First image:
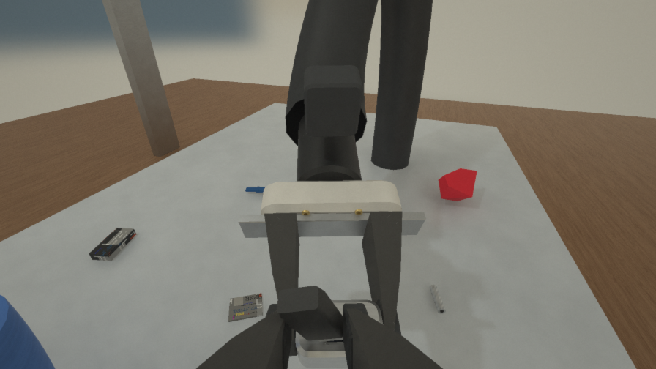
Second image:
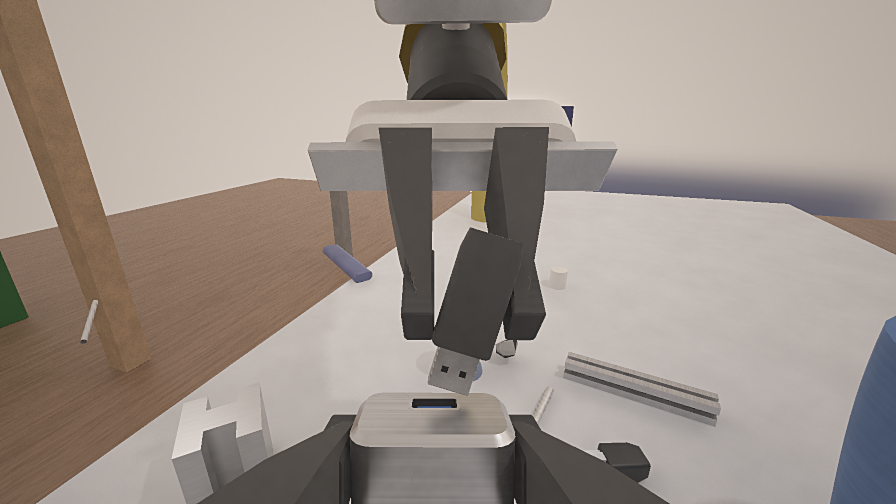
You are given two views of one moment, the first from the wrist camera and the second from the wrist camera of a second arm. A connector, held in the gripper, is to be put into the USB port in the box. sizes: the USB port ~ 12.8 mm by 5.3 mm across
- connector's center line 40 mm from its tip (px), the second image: (489, 254)
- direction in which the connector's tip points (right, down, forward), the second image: [-0.29, 0.95, 0.08]
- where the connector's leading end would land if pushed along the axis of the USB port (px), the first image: (331, 337)
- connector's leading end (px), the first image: (332, 335)
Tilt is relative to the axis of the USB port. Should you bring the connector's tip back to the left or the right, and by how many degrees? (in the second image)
The right, 17°
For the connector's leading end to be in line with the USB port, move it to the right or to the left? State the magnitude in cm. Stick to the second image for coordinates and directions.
left, 0.4 cm
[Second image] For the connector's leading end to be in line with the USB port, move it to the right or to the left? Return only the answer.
left
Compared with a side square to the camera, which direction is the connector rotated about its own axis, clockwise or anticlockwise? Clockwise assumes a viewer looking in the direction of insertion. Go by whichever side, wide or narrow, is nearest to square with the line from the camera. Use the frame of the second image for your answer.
anticlockwise
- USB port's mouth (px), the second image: (434, 403)
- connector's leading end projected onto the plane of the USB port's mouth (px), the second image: (447, 401)
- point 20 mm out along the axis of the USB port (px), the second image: (434, 335)
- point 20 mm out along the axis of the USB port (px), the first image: (342, 322)
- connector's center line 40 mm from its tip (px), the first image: (303, 305)
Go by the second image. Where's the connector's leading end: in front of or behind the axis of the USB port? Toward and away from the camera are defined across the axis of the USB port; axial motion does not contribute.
behind
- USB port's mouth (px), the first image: (339, 335)
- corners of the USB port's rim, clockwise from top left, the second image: (412, 398), (456, 398), (457, 408), (411, 408)
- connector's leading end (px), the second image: (447, 386)
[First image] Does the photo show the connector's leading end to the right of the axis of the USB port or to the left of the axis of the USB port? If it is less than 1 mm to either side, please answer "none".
left
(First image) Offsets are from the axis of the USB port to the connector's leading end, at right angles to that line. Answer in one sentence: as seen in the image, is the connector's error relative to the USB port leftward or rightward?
Its error is leftward.
